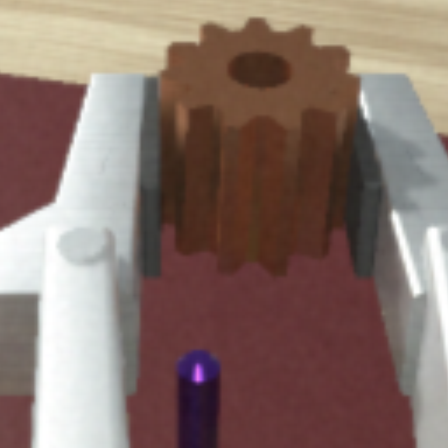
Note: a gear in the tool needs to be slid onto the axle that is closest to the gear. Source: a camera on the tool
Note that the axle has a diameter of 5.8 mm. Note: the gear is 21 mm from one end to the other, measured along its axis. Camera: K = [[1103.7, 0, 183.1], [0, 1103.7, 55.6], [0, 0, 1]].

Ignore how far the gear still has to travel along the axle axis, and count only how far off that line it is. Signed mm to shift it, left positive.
6.1 mm

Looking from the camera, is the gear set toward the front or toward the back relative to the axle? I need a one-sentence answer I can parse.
It is set toward the back.

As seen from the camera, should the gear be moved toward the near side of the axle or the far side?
near

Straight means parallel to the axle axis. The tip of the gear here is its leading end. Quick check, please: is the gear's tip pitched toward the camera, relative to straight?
No

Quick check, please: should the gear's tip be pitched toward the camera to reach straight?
Yes
